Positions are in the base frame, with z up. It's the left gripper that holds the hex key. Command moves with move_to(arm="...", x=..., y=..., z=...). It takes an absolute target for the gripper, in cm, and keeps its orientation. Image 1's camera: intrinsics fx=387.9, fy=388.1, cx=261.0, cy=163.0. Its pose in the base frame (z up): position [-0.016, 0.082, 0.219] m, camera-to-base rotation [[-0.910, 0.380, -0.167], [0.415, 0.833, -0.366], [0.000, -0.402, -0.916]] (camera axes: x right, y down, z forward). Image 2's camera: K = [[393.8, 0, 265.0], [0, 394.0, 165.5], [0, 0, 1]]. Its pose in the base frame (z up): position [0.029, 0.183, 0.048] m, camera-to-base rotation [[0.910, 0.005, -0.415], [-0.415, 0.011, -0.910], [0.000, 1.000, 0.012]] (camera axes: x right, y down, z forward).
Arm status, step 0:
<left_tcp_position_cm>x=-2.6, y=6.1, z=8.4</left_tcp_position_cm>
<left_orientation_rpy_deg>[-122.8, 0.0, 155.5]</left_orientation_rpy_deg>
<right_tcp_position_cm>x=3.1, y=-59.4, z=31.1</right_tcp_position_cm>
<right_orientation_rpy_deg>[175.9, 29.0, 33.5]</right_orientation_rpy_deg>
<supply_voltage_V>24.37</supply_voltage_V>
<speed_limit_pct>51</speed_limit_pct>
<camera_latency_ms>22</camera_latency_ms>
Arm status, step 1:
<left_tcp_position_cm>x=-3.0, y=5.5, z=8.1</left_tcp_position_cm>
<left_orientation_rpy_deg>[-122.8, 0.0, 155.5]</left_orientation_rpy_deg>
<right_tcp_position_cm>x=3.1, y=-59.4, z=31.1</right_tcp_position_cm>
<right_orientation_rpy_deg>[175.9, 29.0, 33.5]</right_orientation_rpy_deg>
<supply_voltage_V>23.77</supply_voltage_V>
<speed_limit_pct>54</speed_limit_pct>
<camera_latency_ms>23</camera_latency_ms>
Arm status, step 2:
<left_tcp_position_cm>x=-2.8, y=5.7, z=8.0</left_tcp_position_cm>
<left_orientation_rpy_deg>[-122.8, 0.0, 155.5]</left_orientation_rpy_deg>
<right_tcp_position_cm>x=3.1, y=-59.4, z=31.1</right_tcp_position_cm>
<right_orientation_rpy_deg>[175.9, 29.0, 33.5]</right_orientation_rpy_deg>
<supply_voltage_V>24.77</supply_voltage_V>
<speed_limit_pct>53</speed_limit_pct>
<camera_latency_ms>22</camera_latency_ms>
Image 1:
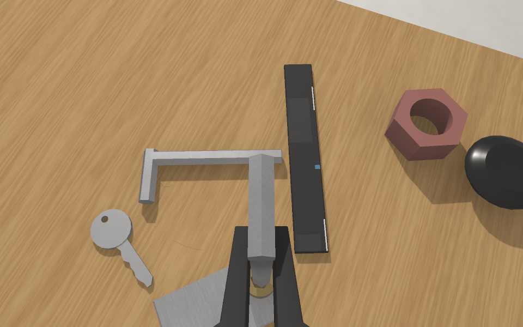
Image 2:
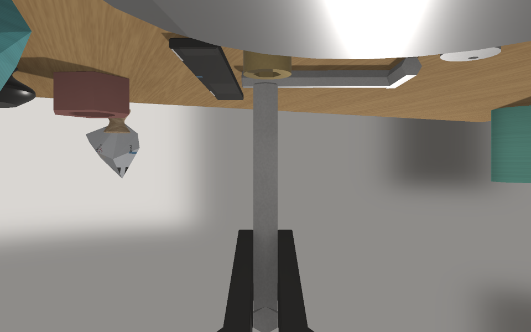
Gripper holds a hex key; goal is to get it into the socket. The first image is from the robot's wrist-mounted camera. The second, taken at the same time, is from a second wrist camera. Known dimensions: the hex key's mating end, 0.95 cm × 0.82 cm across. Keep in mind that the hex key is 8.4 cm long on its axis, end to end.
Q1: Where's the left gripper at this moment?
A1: x=-2.8, y=5.7, z=8.0
